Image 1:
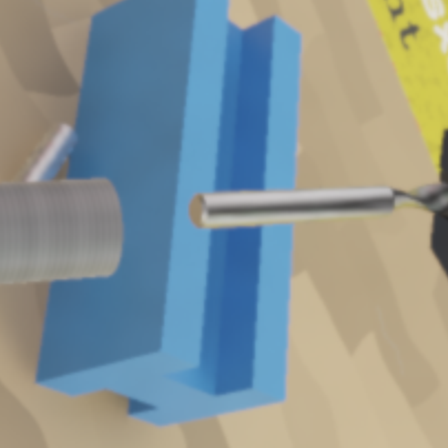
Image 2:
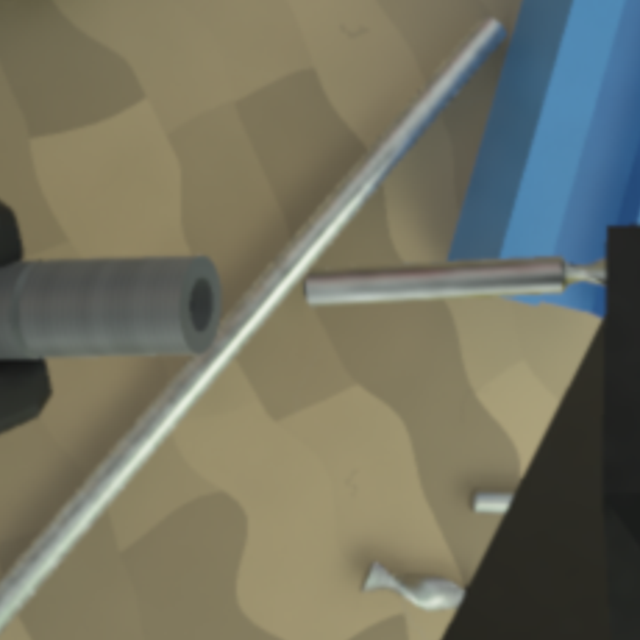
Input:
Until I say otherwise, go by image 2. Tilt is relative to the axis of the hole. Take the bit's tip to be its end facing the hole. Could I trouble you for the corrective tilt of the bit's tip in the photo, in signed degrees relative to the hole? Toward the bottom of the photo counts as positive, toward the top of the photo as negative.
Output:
-2°
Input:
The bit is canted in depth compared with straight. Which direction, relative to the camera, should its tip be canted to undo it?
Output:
Away from the camera
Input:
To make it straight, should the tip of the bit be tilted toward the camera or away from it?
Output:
The tip should be tilted 4° away from the camera.
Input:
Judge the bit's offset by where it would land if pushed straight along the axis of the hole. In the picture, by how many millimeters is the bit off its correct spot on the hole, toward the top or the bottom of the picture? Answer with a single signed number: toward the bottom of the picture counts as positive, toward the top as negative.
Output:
-1.3 mm
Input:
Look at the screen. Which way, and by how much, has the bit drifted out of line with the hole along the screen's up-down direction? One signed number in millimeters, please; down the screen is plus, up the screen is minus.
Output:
-1.3 mm
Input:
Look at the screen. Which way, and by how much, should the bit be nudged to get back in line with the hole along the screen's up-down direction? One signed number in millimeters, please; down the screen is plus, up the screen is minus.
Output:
+1.3 mm
